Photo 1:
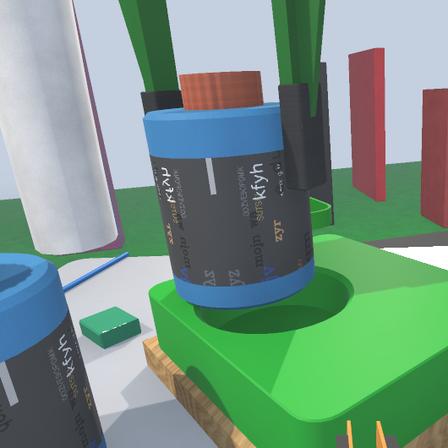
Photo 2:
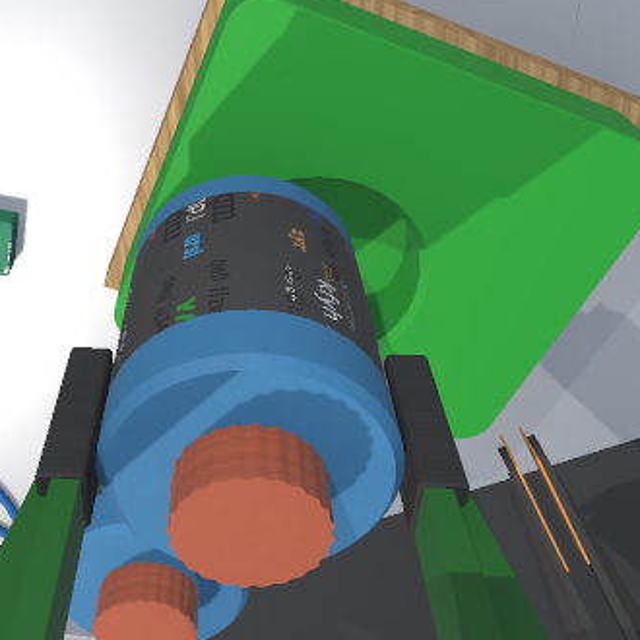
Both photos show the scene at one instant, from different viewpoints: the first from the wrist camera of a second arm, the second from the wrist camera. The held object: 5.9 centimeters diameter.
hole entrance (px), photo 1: (275, 293)
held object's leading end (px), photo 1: (247, 280)
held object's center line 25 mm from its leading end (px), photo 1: (240, 225)
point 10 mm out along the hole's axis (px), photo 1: (273, 270)
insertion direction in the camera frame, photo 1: [0.04, 0.94, 0.35]
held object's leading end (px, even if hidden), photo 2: (244, 268)
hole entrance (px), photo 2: (310, 282)
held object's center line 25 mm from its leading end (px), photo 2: (246, 326)
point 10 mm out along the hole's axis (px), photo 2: (313, 303)
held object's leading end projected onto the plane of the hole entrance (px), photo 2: (244, 266)
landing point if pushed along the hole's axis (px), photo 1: (247, 282)
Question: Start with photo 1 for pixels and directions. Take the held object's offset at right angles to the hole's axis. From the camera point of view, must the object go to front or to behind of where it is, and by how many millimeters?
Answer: To front, 15 mm
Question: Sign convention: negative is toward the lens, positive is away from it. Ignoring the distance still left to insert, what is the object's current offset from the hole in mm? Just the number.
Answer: 15
